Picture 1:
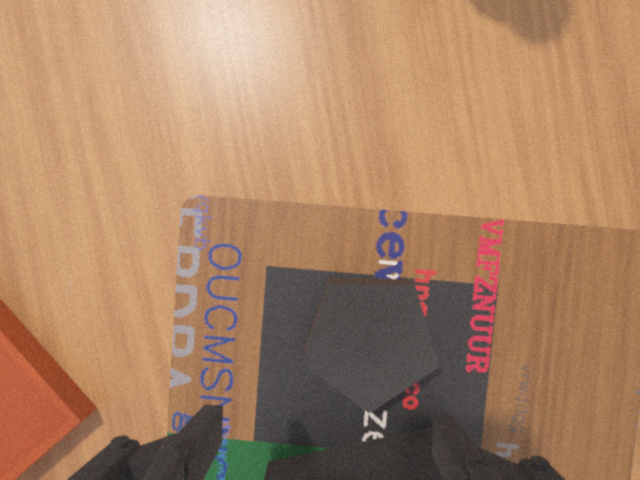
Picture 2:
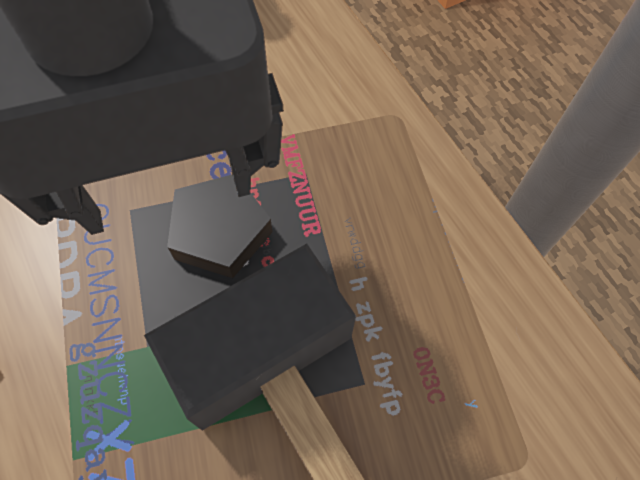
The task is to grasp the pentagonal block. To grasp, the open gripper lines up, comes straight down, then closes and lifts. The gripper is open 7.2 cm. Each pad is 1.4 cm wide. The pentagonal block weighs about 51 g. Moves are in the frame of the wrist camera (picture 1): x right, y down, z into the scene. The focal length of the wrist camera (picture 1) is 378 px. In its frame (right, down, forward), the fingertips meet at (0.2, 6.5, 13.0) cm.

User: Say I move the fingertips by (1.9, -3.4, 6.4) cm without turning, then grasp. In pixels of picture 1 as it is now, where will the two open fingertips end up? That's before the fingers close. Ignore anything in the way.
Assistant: (291, 297) and (431, 302)

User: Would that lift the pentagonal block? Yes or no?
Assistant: Yes
